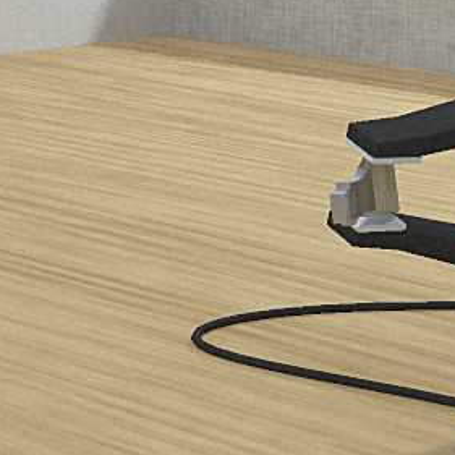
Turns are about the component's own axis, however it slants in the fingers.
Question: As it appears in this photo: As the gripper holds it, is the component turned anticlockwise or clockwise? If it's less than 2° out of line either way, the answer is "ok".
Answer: anticlockwise
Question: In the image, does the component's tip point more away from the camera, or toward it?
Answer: toward
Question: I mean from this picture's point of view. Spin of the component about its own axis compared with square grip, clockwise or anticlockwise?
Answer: anticlockwise
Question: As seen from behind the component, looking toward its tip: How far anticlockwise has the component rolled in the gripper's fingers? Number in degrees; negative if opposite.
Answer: -21
